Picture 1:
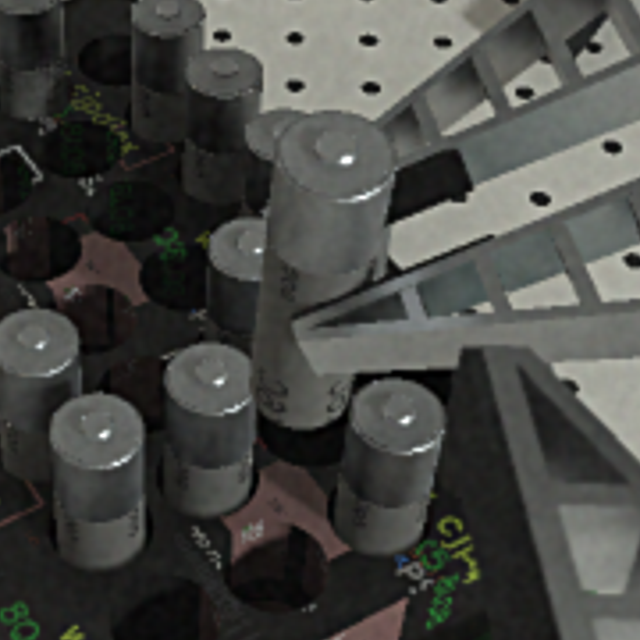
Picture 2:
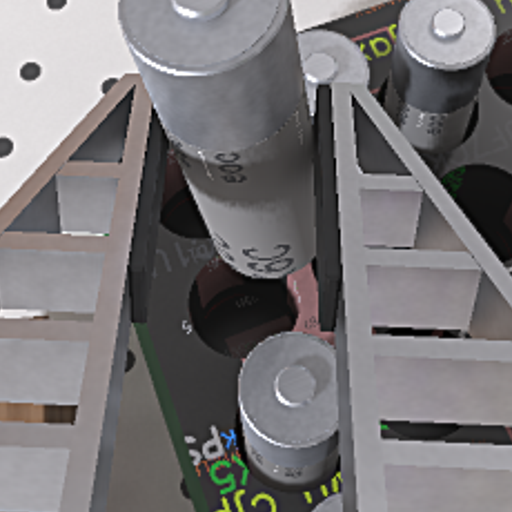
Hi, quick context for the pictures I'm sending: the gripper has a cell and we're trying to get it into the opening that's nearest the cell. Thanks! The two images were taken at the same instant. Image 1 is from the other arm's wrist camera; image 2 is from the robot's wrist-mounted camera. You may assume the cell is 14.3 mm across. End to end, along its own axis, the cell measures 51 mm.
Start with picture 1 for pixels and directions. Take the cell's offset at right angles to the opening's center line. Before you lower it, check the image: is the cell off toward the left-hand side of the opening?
No
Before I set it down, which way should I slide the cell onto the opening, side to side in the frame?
Left
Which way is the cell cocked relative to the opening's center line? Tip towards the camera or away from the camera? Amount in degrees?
away, 6°
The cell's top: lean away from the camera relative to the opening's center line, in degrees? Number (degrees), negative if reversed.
-6
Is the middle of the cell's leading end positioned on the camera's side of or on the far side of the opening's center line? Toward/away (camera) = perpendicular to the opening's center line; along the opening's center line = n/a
far side
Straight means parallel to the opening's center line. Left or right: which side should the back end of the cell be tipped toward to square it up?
Left
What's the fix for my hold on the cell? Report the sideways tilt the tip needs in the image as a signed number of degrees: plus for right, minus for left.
2°
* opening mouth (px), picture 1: [274, 566]
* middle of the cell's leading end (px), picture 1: [299, 387]
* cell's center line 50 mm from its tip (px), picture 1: [336, 152]
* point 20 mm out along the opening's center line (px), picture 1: [282, 492]
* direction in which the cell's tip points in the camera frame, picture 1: [0.02, 0.59, 0.81]
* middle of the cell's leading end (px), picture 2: [269, 223]
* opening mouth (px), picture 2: [243, 302]
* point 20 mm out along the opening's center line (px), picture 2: [239, 258]
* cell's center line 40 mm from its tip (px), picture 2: [220, 58]
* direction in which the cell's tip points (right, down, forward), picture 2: [0.14, 0.49, 0.86]
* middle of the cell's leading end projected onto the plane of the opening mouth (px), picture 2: [272, 317]
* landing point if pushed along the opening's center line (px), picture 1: [282, 541]
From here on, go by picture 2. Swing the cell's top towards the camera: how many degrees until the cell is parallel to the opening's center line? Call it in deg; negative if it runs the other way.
1
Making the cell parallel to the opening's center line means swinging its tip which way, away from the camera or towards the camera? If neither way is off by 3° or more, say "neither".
neither
